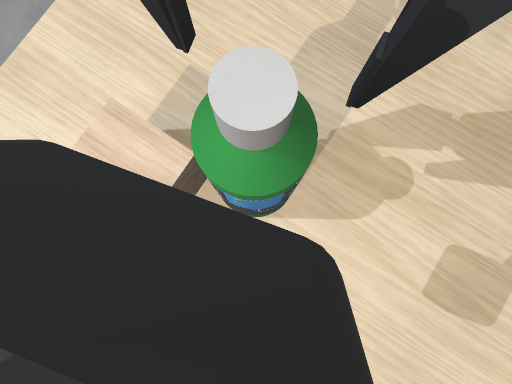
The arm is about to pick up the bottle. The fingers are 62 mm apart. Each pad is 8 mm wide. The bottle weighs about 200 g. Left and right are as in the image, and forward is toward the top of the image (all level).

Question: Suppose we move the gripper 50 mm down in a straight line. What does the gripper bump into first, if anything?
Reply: Nothing
